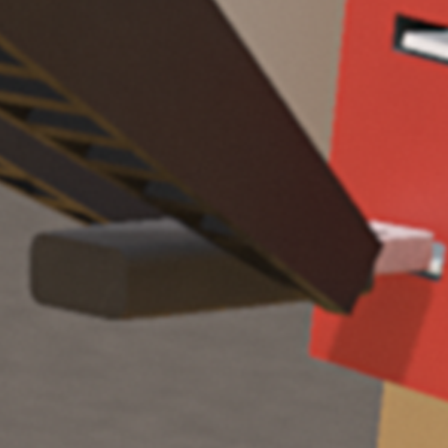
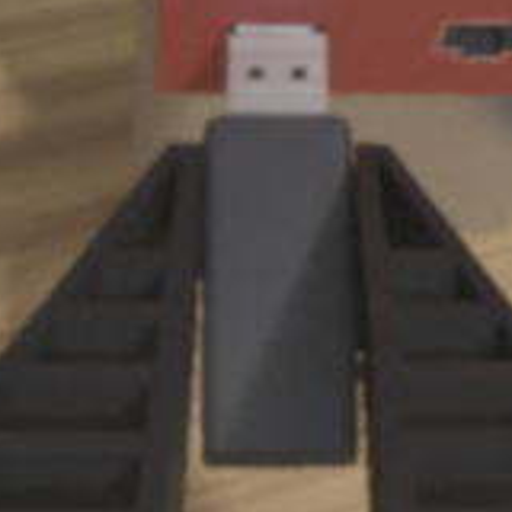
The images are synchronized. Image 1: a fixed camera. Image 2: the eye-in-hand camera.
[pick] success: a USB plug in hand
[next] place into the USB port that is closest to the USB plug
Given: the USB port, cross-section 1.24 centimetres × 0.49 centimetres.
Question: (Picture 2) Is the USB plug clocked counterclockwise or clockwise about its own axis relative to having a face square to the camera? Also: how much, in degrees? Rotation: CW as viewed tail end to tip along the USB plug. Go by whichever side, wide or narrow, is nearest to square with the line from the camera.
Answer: 0°
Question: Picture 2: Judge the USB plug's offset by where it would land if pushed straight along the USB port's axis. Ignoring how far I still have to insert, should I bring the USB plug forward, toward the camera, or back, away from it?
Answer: I should bring it back.
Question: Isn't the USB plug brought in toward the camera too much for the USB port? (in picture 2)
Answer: Yes
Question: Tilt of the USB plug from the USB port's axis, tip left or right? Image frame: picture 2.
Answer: Right
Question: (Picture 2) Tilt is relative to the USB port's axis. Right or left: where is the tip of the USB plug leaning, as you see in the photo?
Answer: right
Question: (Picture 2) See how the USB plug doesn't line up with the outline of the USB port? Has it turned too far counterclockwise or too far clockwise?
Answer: counterclockwise
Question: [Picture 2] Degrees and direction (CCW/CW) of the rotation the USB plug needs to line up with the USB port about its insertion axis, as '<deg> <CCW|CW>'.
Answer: 6 CW
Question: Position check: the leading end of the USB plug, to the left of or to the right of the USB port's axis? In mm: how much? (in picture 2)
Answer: 0 mm
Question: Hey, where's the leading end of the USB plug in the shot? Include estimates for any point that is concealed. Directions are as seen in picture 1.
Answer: (399, 244)
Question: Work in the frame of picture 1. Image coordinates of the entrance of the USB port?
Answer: (406, 252)
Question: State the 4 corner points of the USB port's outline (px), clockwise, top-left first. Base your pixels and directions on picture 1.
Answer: (372, 222), (444, 245), (440, 283), (368, 260)
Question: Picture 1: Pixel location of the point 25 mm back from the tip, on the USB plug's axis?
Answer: (249, 259)
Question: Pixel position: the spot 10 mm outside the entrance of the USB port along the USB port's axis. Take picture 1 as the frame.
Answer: (349, 259)
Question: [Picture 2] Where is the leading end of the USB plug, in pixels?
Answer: (276, 41)
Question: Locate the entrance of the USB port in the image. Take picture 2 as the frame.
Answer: (275, 35)
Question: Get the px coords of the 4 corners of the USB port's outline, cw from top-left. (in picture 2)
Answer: (227, 26), (326, 26), (321, 45), (225, 44)
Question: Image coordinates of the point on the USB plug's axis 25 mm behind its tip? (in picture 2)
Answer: (278, 229)
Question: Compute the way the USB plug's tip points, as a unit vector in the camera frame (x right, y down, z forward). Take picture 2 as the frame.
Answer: [-0.03, -0.89, 0.46]
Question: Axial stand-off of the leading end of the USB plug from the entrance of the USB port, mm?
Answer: 1 mm
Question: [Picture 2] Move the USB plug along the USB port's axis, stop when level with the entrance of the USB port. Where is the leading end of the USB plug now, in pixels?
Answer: (276, 31)
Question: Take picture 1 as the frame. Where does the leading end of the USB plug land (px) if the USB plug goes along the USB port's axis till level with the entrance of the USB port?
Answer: (407, 244)
